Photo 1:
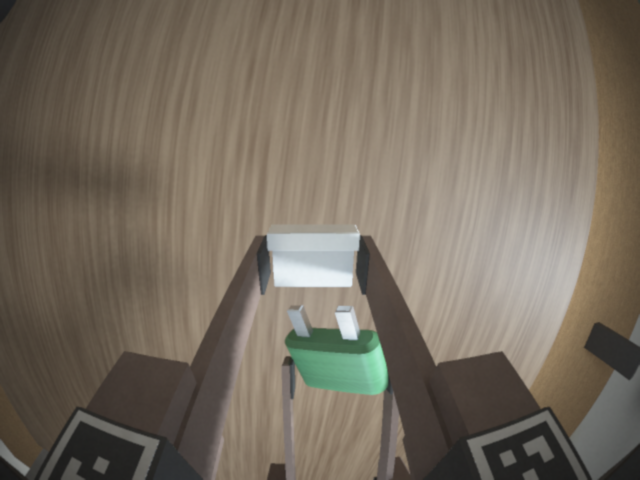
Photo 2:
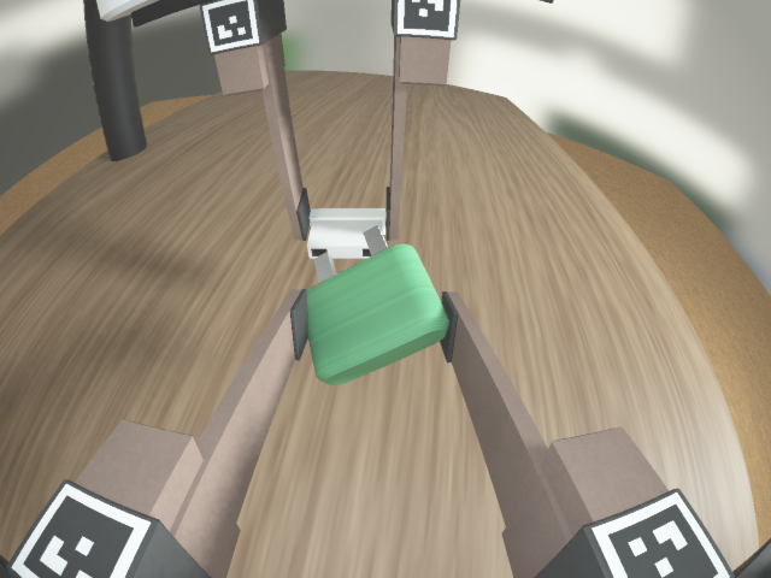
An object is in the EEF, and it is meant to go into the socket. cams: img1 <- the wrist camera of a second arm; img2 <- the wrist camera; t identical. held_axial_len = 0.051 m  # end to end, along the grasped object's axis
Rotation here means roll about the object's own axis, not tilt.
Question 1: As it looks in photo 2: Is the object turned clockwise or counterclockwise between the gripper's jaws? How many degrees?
Counterclockwise, 24 degrees
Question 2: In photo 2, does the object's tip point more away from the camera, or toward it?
Away
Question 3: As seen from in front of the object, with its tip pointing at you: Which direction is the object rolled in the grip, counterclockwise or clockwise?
Clockwise
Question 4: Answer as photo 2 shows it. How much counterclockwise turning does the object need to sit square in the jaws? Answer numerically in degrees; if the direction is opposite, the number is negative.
-24
